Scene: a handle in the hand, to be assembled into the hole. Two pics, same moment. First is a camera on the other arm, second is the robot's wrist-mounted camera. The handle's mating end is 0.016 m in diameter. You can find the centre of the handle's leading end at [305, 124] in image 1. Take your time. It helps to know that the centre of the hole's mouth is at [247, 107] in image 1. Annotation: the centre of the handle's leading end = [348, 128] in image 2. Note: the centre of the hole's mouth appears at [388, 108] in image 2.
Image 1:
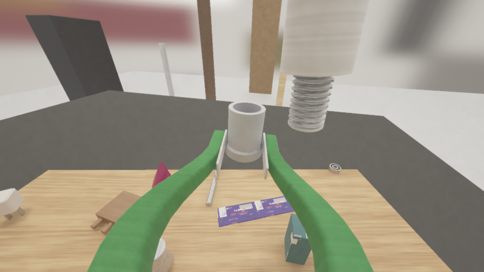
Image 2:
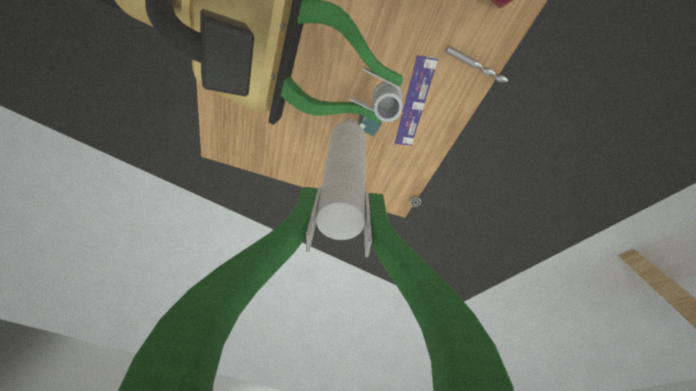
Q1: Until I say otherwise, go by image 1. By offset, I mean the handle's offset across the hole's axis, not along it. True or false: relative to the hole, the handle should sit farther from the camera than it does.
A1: True
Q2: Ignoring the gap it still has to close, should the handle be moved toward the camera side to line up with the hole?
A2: No
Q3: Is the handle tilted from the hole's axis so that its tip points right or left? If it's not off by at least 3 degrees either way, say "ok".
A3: right
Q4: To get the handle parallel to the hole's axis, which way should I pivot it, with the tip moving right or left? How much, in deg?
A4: 6.0 degrees left
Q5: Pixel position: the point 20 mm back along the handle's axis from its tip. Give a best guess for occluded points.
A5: [312, 79]
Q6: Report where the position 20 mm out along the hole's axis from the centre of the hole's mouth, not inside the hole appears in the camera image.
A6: [250, 70]
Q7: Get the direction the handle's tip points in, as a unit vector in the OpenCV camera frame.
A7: [0.04, 0.87, 0.49]
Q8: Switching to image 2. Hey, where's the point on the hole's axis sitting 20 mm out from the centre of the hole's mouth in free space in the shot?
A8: [389, 117]
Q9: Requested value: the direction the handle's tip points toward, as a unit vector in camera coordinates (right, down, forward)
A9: [0.03, -0.56, 0.83]
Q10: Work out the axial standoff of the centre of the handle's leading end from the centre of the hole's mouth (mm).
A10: 1.6
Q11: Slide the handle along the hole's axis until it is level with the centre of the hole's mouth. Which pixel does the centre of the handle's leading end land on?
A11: [349, 128]
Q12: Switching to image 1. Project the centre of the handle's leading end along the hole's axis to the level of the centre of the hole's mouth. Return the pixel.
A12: [304, 127]
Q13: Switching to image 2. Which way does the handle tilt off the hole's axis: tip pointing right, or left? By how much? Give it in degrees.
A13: 3.0 degrees left
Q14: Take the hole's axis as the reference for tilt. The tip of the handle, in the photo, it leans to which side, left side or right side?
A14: left
